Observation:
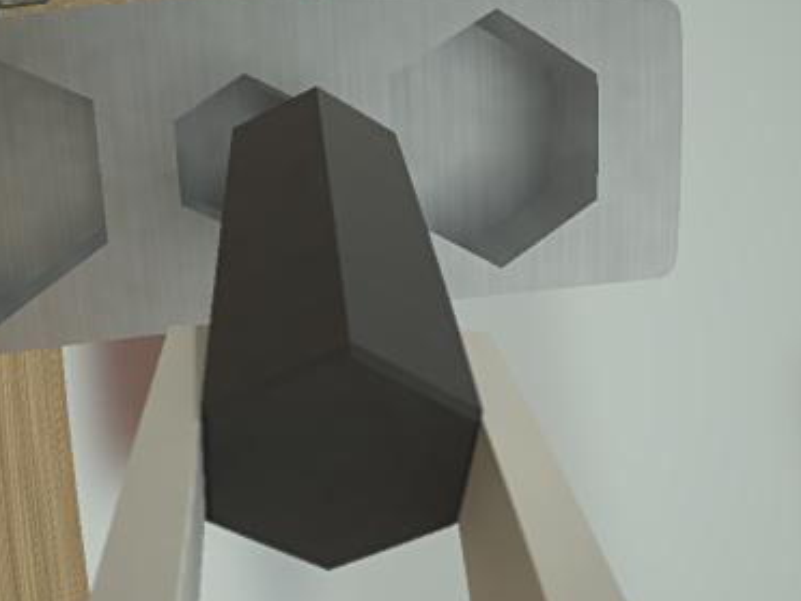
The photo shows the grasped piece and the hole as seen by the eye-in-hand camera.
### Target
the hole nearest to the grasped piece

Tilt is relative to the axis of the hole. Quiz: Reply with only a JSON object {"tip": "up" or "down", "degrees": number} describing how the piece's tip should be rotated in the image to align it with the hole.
{"tip": "down", "degrees": 16.9}
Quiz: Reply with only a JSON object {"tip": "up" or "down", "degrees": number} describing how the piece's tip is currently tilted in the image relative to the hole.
{"tip": "up", "degrees": 16.9}
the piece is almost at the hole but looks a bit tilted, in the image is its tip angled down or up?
its tip is angled up.
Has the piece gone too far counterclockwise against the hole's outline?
No
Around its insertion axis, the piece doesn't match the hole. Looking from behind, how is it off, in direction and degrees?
Clockwise by 3.4°
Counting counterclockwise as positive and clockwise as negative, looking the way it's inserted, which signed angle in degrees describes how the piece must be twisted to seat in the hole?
3.4°
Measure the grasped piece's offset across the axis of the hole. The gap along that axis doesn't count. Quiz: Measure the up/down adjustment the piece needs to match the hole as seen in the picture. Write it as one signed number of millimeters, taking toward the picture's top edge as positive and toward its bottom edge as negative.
+1.2 mm
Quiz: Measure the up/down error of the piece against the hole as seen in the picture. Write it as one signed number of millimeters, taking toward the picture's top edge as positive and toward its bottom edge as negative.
-1.2 mm
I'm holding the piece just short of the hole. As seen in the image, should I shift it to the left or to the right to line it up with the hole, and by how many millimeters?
To the left, 10.6 mm
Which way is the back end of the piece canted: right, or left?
It's canted left.
